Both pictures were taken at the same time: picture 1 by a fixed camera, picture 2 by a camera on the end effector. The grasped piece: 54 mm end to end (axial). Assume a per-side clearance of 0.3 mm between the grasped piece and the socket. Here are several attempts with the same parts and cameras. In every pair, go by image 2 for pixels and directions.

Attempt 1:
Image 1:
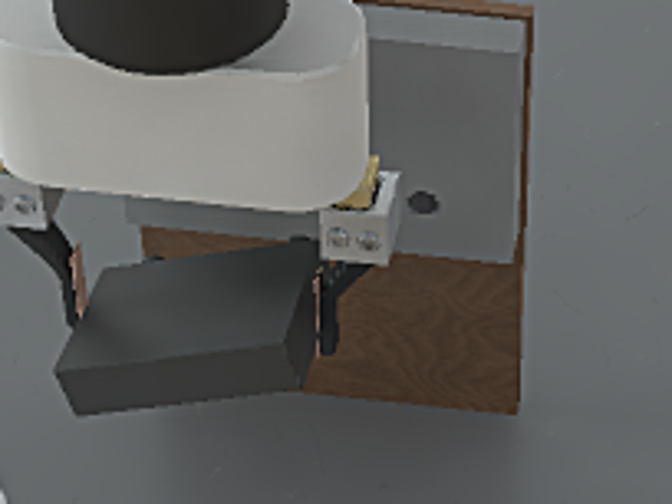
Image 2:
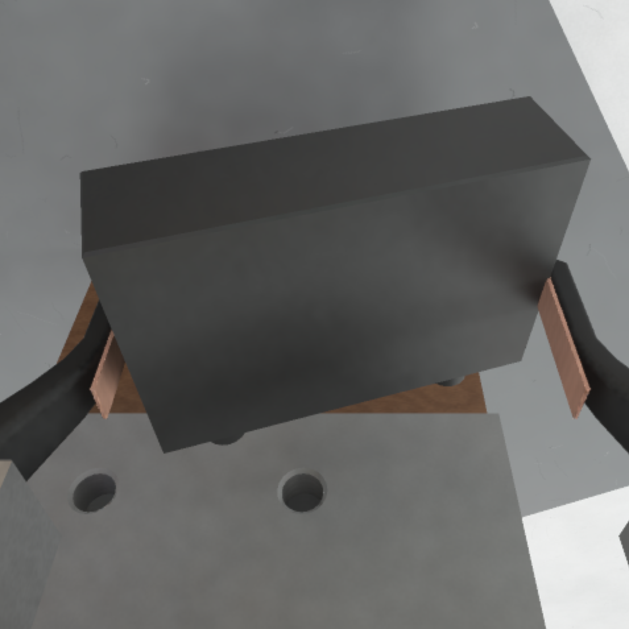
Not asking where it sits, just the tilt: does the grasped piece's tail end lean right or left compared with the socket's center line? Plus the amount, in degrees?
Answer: 1° left
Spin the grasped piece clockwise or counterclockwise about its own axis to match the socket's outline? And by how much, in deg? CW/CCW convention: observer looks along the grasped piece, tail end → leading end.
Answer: 17° clockwise

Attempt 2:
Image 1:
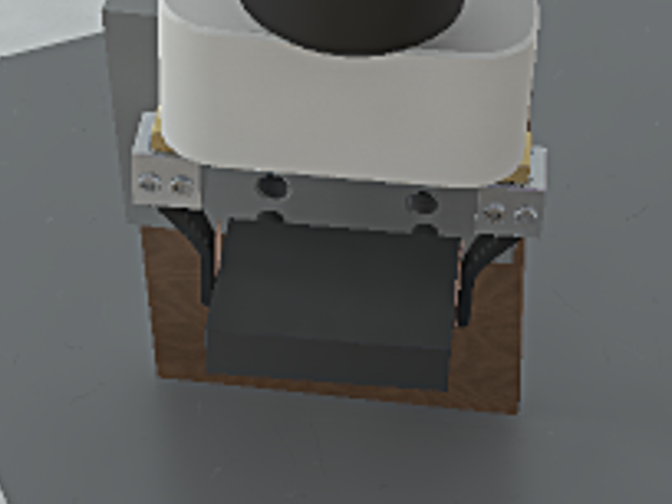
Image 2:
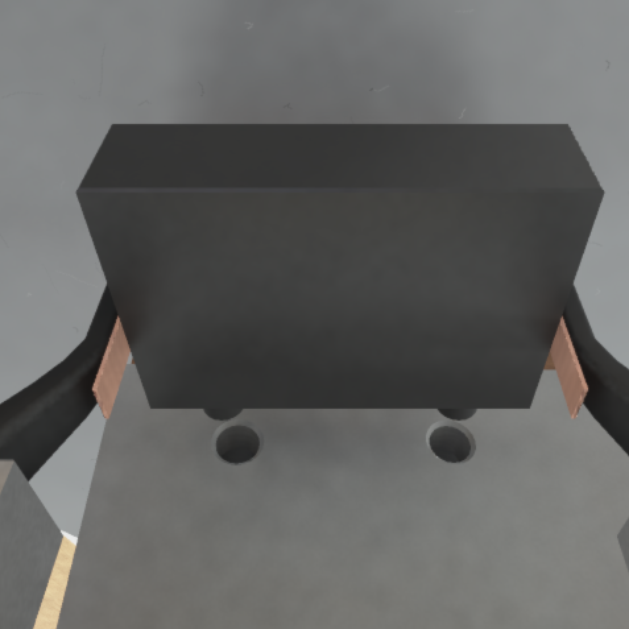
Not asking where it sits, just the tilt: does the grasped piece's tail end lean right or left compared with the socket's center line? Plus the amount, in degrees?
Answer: 6° left
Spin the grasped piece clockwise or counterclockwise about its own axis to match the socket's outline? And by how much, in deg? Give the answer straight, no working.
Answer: 4° counterclockwise
